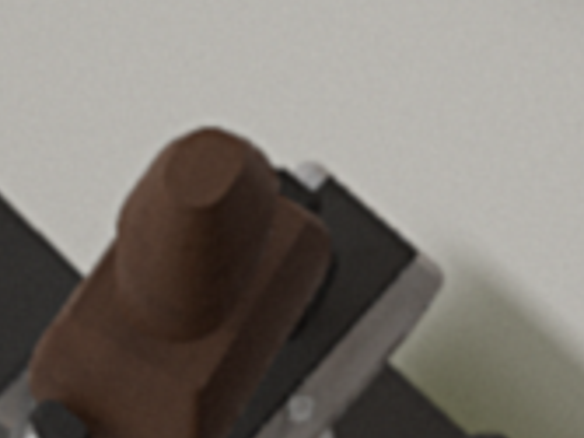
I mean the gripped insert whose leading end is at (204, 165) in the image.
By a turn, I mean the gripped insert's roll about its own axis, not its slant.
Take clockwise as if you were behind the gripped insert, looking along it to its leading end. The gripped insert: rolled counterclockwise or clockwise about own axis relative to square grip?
Clockwise
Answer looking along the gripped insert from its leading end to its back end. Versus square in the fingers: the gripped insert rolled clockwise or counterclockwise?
Counterclockwise
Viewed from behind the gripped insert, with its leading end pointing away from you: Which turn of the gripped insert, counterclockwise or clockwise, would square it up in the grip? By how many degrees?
Counterclockwise, 12°
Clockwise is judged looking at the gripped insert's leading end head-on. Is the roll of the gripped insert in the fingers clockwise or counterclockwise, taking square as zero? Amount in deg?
Counterclockwise, 12°
